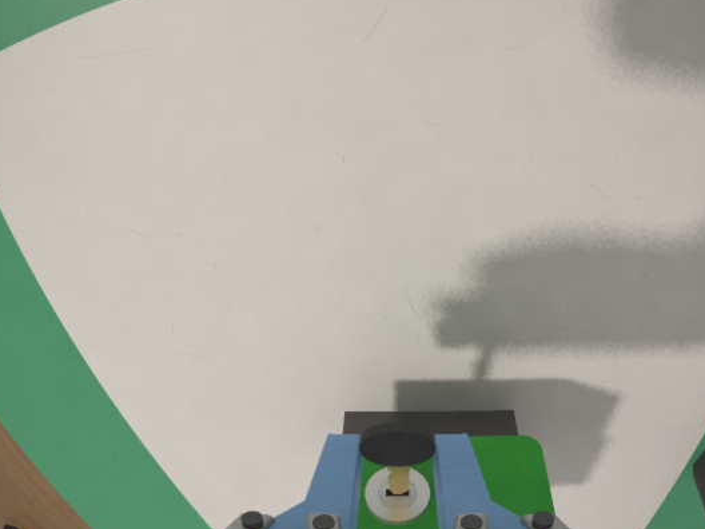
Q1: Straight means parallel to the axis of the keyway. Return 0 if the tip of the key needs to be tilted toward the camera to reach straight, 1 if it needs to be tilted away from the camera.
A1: 0
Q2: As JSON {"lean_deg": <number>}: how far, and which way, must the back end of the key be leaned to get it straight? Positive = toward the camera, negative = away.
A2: {"lean_deg": -6.4}
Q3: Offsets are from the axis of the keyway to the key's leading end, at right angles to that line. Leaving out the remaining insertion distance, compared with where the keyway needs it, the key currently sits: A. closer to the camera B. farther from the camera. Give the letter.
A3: A
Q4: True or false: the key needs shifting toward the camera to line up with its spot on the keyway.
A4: False
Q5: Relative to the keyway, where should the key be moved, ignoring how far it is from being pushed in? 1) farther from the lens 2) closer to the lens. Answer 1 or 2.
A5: 1
